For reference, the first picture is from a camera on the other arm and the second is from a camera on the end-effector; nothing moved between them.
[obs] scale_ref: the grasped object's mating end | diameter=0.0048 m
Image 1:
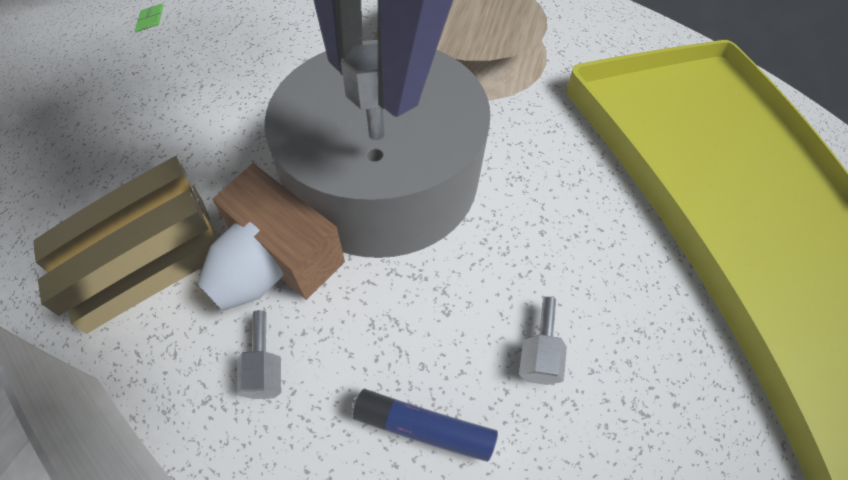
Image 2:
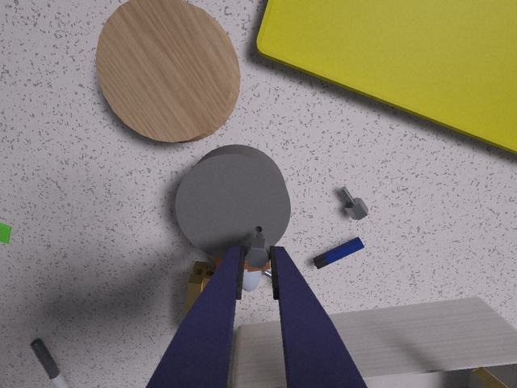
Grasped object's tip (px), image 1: [376, 134]
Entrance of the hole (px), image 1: [374, 155]
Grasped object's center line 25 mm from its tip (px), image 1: [370, 67]
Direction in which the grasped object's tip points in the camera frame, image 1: [0.00, 0.55, 0.83]
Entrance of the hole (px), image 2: [258, 229]
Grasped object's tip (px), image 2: [259, 235]
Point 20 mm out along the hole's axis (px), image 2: [258, 244]
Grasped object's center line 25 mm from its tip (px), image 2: [257, 255]
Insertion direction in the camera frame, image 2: [0.00, -0.34, 0.94]
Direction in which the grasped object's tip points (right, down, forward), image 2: [0.06, -0.31, 0.95]
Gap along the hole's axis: 10.0 mm
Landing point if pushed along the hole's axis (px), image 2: [259, 228]
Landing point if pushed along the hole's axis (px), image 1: [378, 155]
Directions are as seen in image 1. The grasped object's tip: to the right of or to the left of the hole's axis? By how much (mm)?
Right, 1.1 mm
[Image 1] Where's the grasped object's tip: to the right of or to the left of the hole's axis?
Right
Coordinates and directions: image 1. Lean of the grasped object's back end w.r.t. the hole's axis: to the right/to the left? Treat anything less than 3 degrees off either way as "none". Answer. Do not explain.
none
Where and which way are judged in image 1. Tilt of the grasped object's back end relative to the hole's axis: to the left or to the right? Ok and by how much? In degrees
Left, 1 degree
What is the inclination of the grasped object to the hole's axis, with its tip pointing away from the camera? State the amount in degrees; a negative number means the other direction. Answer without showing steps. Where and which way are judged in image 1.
-4
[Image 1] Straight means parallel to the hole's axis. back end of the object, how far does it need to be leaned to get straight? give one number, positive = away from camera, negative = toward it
-4°
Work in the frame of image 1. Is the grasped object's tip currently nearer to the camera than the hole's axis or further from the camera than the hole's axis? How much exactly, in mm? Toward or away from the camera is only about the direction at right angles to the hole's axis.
Nearer, 0.4 mm
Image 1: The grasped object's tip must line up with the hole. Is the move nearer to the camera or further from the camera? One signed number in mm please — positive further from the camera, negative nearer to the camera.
0.4
